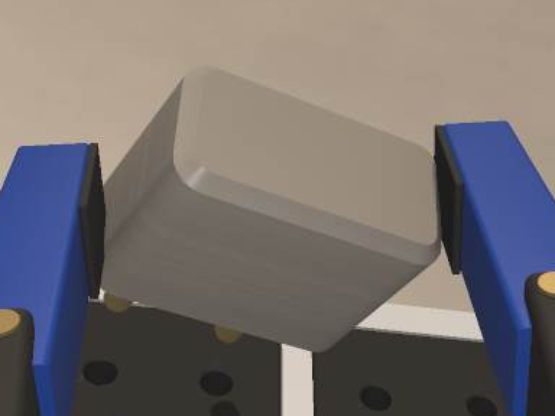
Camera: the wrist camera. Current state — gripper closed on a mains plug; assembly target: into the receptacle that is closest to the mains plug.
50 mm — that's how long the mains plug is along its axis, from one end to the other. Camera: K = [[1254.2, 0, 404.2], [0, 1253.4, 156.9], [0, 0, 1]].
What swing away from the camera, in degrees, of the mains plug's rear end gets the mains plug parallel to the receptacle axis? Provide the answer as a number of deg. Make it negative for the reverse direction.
15
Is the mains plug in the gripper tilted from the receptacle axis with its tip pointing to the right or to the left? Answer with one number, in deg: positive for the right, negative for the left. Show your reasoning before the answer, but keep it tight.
Tip at (171, 316)
30 mm back along its center line: (256, 228)
If it were straight, that would be at (196, 171)
The difference has a component of 67.7 px to the right
At about 6.96 px/mm, that's 67.7 / 6.96 = 9.7 mm
Its rear end leans asin(9.7 / 30) = 19° that way, so its tip points to the left
=> -19
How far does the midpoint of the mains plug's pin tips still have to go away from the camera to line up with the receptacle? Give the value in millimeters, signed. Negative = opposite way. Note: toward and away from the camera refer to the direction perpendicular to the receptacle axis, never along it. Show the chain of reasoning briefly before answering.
Tip at (171, 316), receptacle at (159, 376)
Gap along the axis ≈ 12.8 mm
Pushed straight in, it lands at (162, 371)
Its miss has a component of 5.7 px further from the camera
Scale that way ≈ 4.53 px/mm
Offset = 5.7 / 4.53 = 1.3 mm
=> -1.3
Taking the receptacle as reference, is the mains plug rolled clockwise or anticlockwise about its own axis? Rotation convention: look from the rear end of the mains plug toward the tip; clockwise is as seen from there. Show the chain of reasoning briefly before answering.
Across its tip, its midline runs from (102, 297) to (237, 335)
Matched to the receptacle, that would run from (103, 295) to (237, 337)
So it's rolled about 2° anticlockwise
=> anticlockwise
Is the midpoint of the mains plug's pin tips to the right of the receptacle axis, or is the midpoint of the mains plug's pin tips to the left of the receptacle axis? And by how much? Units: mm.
right, 0.4 mm
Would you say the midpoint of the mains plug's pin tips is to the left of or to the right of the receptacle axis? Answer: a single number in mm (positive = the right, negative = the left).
0.4
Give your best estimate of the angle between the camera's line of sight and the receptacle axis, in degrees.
42°
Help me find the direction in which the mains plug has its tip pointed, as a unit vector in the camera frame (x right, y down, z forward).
[-0.53, 0.51, 0.68]
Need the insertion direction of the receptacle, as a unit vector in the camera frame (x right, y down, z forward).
[-0.23, 0.78, 0.58]
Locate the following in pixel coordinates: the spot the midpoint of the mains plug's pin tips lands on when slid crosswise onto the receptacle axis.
(168, 321)
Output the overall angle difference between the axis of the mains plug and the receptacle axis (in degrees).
24°
